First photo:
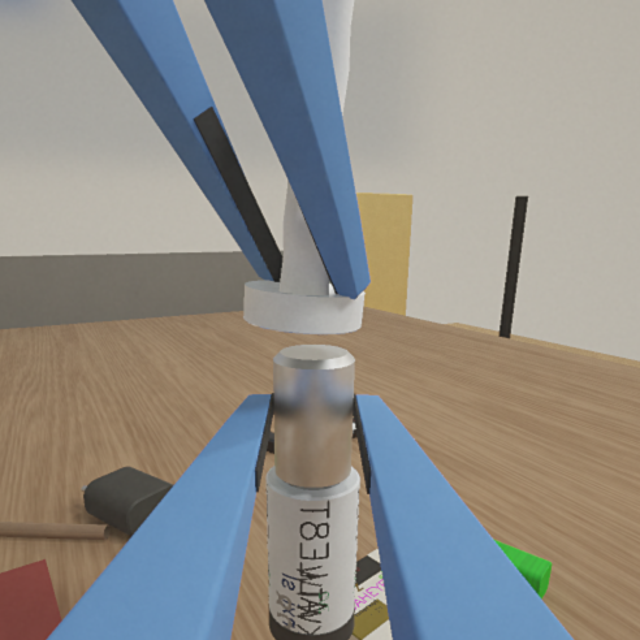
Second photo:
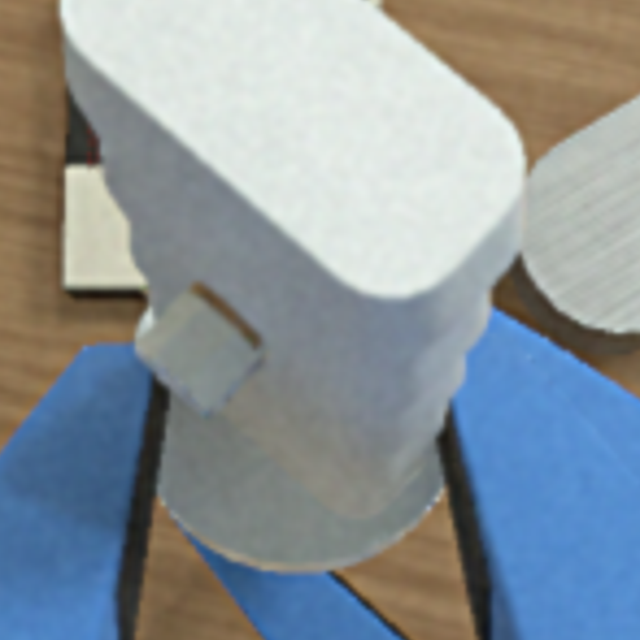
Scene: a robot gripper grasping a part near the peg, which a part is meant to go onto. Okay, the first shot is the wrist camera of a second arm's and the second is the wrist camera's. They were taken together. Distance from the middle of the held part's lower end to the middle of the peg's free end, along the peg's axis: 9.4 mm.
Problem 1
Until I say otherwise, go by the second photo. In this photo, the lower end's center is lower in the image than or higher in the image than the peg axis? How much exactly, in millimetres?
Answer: 7.0 mm lower
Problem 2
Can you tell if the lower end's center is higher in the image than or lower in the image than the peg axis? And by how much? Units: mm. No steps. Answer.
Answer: 7.0 mm lower
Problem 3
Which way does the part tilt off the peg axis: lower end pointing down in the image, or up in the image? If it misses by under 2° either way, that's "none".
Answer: Down
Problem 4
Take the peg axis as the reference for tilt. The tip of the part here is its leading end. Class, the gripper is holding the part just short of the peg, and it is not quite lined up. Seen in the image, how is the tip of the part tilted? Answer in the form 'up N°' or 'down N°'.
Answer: down 2°
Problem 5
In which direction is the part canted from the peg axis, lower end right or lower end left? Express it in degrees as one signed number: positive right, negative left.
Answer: -3
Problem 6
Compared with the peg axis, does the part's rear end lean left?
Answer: No
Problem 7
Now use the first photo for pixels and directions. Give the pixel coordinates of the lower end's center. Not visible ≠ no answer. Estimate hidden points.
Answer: (302, 321)
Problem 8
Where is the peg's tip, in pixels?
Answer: (313, 351)
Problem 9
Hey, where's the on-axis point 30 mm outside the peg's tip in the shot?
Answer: (314, 236)
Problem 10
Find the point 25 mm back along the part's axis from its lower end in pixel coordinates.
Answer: (310, 217)
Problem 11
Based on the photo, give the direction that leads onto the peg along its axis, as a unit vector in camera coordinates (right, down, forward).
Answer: [0.00, 0.95, 0.31]
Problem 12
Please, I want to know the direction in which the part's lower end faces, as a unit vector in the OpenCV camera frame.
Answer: [-0.07, 0.94, 0.32]
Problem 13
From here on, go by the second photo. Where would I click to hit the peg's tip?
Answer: (270, 353)
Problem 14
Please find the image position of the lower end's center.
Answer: (298, 410)
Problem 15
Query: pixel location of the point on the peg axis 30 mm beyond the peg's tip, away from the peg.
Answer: (240, 282)
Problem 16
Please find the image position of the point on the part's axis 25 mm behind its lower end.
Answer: (296, 345)
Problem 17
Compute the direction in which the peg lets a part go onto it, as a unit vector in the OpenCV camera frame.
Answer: [0.08, 0.17, 0.98]
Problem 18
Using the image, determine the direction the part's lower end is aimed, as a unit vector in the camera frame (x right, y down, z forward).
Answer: [0.02, 0.22, 0.98]
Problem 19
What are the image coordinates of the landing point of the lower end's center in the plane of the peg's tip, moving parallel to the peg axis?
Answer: (304, 425)
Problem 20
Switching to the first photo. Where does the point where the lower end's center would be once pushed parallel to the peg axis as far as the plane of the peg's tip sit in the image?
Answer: (302, 358)
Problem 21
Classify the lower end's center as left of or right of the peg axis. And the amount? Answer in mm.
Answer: 3.1 mm left
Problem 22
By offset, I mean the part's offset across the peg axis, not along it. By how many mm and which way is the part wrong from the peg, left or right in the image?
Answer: 3.1 mm left
